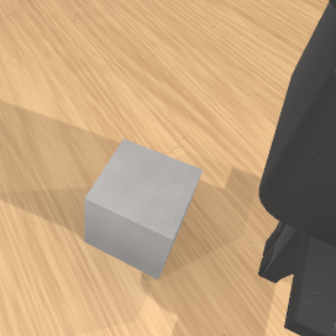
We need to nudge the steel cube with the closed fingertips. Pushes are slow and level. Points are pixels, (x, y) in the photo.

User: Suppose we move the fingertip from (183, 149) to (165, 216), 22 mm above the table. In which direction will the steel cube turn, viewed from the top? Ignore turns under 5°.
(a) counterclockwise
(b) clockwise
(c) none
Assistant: b
